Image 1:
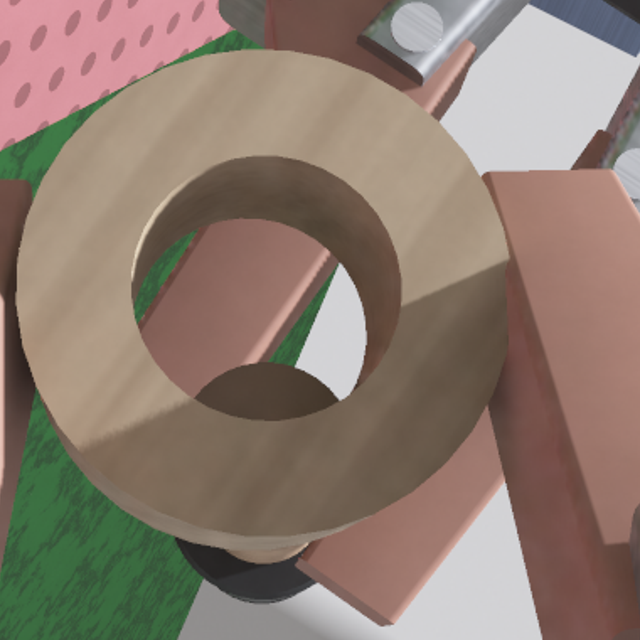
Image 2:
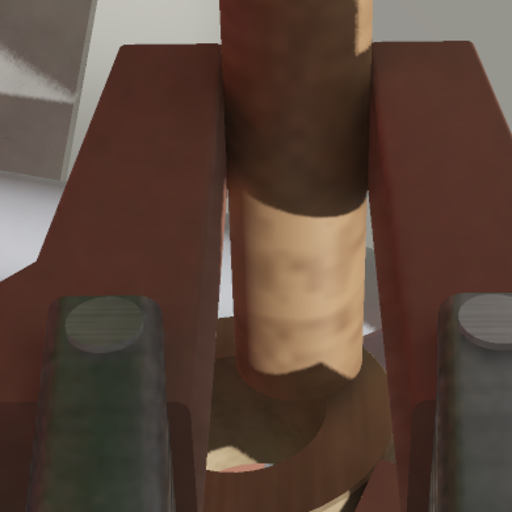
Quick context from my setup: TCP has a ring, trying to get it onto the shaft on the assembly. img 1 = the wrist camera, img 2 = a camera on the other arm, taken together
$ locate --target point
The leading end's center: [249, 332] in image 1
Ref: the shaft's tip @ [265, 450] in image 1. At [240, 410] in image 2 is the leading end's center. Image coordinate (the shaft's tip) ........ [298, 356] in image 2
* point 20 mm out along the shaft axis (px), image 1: [267, 417]
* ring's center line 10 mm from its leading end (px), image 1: [260, 303]
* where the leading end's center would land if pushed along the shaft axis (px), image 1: [249, 335]
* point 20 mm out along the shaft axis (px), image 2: [299, 491]
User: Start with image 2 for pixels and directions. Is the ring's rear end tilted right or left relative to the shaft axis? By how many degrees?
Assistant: 3° right
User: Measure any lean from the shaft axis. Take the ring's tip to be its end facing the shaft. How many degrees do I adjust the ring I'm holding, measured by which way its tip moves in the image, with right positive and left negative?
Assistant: 3°
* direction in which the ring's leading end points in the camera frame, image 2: [-0.07, -0.86, -0.50]
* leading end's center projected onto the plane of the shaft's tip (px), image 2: [239, 399]
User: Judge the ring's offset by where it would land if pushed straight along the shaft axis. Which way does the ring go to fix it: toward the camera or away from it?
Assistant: Away from the camera, 6 mm.
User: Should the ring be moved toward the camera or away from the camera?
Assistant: away from the camera
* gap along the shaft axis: 1 mm
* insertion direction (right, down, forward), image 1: [0.01, 0.16, 0.99]
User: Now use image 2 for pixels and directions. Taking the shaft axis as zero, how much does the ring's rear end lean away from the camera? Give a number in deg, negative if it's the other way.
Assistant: -4
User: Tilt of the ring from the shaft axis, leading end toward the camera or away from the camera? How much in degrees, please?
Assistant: 4° away
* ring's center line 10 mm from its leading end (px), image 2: [248, 485]
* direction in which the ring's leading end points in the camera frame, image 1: [-0.07, 0.18, 0.98]
